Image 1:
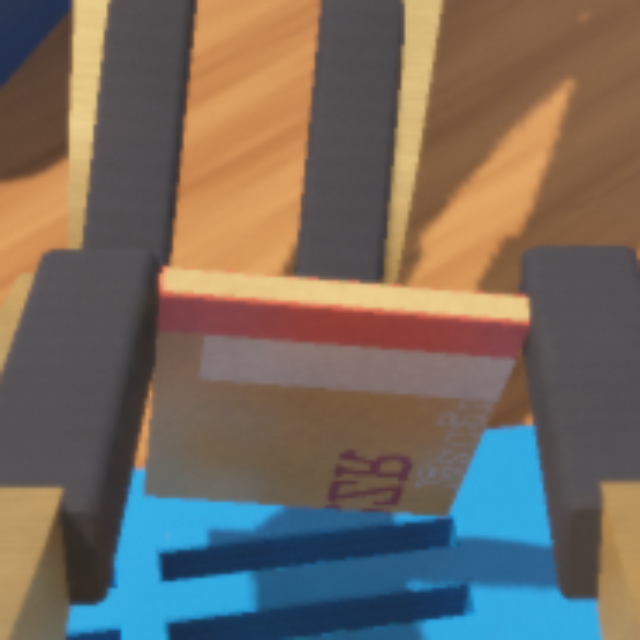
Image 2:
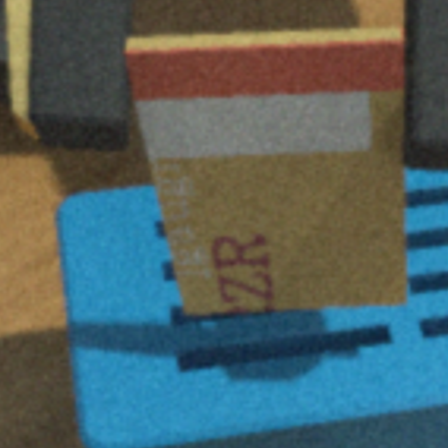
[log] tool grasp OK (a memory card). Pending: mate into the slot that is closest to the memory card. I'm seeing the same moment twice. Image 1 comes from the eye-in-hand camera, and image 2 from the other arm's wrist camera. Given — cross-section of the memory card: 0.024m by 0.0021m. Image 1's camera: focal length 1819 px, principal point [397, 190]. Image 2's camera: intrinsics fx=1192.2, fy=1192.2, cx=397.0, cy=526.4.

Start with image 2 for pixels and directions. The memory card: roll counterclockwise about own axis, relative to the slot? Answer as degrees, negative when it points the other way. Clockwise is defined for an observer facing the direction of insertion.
-10
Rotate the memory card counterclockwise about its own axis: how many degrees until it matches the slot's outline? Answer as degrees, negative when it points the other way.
10
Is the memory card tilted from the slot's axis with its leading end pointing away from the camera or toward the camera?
Toward
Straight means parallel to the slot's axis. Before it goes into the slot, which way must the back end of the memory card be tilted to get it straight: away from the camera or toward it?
The back end must be tilted 9° toward the camera.
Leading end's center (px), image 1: [296, 495]
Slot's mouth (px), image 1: [311, 547]
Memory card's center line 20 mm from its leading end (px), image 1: [326, 379]
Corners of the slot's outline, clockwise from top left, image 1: [159, 551], [453, 515], [460, 543], [162, 580]
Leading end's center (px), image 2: [296, 303]
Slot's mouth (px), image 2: [284, 346]
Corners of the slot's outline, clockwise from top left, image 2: [174, 351], [386, 322], [391, 342], [178, 371]
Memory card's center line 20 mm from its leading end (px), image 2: [277, 152]
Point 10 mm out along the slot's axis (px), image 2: [282, 293]
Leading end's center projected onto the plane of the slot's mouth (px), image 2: [296, 345]
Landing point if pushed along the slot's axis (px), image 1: [293, 548]
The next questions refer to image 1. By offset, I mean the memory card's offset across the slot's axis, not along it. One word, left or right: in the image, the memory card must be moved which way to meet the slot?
right
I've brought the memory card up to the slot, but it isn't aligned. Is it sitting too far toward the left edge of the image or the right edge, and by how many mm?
The left edge, 1.4 mm
